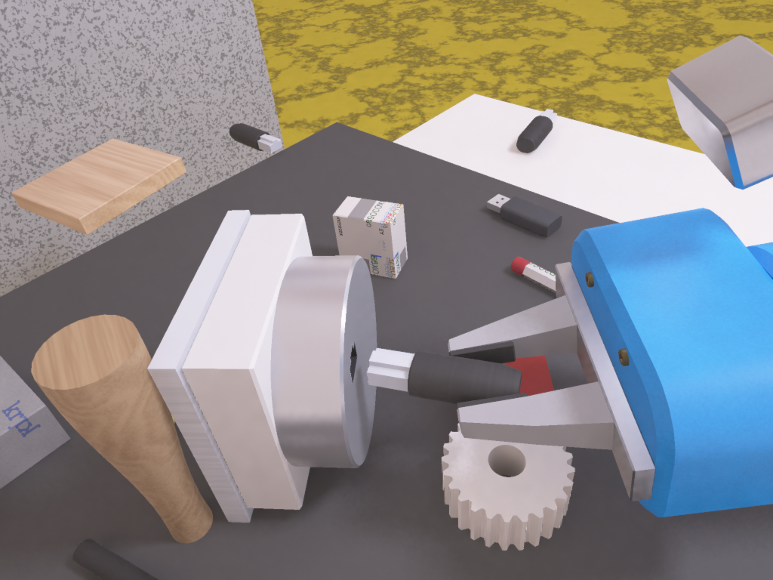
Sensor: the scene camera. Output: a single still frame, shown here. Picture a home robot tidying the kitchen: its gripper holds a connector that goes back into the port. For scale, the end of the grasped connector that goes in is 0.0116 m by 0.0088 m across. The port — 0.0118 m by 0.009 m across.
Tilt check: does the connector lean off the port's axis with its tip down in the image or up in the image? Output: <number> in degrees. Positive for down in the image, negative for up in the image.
-9
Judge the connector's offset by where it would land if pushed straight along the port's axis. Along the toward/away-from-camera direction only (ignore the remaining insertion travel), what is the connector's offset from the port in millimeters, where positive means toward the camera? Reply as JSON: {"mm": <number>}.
{"mm": -6.5}
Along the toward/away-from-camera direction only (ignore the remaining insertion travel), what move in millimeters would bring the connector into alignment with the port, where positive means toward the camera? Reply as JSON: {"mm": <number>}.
{"mm": 6.5}
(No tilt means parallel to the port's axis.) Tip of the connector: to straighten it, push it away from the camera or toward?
Toward
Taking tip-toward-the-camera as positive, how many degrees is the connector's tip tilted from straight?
-8 degrees
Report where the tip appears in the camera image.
(372, 366)
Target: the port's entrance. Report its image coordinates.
(353, 362)
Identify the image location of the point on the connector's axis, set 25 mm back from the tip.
(441, 377)
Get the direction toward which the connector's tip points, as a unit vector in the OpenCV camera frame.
[-0.95, -0.13, 0.27]
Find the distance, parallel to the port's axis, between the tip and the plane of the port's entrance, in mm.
5.6 mm
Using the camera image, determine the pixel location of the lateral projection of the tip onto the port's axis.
(369, 362)
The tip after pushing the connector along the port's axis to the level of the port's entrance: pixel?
(356, 366)
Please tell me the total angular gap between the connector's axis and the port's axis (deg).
12
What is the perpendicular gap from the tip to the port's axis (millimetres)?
6.6
